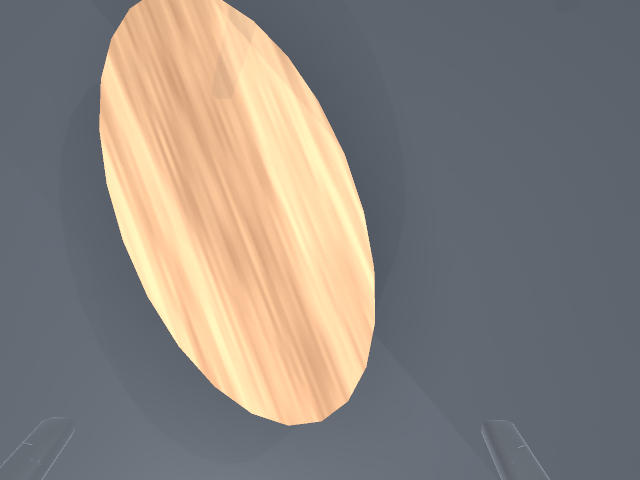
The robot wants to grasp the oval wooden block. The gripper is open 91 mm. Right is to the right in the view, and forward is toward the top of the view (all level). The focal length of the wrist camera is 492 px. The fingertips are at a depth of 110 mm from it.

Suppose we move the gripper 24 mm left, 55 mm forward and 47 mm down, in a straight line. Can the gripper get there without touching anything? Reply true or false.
true

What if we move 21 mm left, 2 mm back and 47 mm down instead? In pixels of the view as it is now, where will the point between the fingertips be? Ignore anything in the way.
(224, 389)

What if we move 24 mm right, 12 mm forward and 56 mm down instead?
(364, 343)

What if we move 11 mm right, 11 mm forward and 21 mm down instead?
(326, 361)

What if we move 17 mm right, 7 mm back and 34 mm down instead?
(347, 419)
